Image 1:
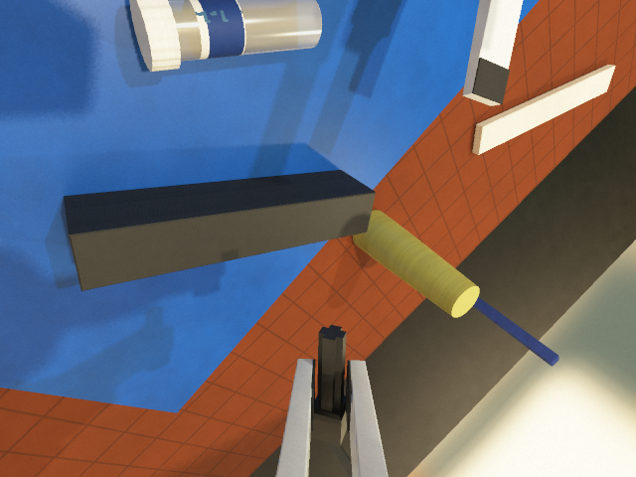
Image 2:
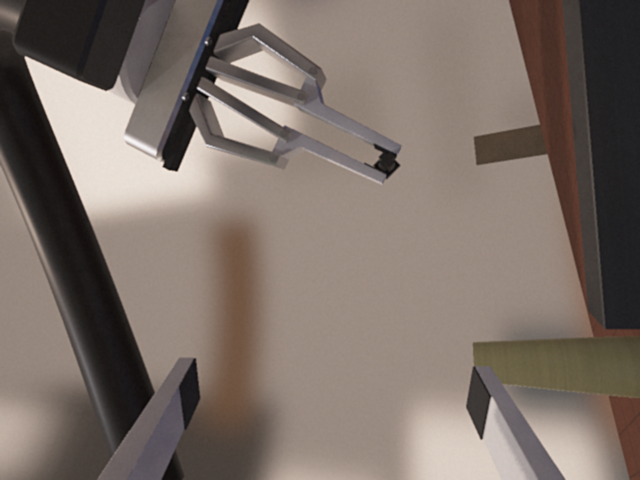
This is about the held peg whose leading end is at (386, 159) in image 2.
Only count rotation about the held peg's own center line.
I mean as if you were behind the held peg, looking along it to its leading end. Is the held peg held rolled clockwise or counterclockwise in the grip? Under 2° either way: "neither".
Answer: counterclockwise
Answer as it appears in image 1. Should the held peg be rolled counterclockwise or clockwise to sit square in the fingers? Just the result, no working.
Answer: counterclockwise
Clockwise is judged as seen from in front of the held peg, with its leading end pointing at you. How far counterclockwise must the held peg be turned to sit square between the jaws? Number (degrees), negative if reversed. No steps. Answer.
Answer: 19
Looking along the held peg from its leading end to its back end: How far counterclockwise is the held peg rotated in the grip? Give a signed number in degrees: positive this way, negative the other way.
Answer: -19
